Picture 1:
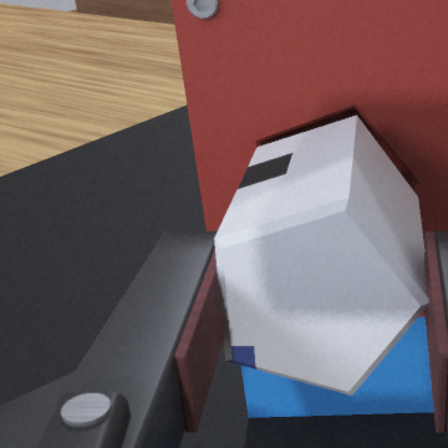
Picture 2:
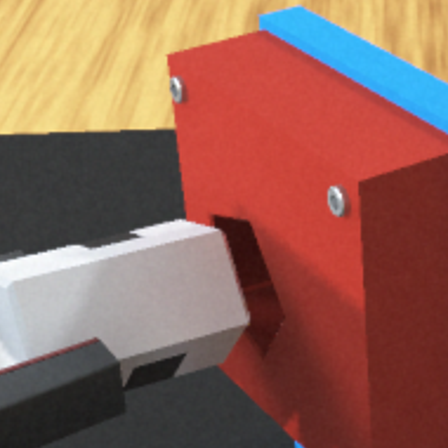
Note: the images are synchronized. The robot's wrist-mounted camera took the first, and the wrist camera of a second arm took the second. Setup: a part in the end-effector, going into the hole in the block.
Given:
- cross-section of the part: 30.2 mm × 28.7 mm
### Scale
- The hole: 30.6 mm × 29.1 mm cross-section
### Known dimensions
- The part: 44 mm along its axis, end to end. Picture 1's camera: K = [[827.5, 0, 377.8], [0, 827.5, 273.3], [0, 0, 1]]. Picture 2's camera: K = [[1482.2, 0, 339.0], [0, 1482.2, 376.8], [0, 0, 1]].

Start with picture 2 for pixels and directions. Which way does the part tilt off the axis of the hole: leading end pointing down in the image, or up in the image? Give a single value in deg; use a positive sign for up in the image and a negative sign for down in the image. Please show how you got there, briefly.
Leading end at (216, 285)
30 mm back along its center line: (75, 323)
If it were straight, that would be at (76, 332)
The difference has a component of 9.0 px up in the image
At about 5.26 px/mm, that's 9.0 / 5.26 = 1.7 mm
Its rear end leans asin(1.7 / 30) = 3° that way, so its leading end points down in the image
Final answer: -3

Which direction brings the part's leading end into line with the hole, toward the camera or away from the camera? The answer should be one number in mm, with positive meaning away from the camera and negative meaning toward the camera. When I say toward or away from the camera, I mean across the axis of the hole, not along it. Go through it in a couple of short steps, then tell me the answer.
Picture 2: leading end at (216, 285), hole at (244, 282)
Picture 1: leading end at (331, 194), hole at (333, 187)
Let g be the gap along the axis, d the offset away from picture 2's camera, and s the offset downward in picture 2
s ≈ -1.1 mm
In picture 2 it looks 5.6 mm out along the axis: 0.93 g + 0.37 d = 5.6
In picture 1 it looks -0.2 mm across the axis (right is positive): -0.75 d + 0.67 s = -0.2
Solving: g = 6.3 mm, d = -0.7 mm
Final answer: 0.7

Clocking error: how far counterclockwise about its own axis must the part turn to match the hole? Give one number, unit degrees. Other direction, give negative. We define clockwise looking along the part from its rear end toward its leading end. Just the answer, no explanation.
2

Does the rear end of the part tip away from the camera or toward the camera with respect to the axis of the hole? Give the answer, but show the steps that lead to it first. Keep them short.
Leading end at (216, 285)
30 mm back along its center line: (75, 323)
If it were straight, that would be at (76, 332)
The difference has a component of 1.5 px toward the camera
At about 1.4 px/mm, that's 1.5 / 1.4 = 1.1 mm
Its rear end leans asin(1.1 / 30) = 2° that way, so its leading end points away from the camera
Final answer: toward
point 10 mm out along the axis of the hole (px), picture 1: (330, 209)
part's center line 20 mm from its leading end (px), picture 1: (324, 236)
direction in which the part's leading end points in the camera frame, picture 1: [0.00, -0.42, 0.91]
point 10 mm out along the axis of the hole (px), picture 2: (200, 296)
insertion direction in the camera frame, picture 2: [0.85, -0.32, 0.41]
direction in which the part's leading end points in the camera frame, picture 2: [0.85, -0.26, 0.45]
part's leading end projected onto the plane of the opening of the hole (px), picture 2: (243, 276)
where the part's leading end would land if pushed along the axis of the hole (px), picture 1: (332, 181)

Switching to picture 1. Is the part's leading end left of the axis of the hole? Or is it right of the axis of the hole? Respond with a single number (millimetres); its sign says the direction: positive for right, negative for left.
-0.2

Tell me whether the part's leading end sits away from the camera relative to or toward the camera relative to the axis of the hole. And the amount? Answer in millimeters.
1.3 mm toward

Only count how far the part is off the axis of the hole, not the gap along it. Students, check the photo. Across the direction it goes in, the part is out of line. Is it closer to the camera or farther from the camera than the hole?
Closer
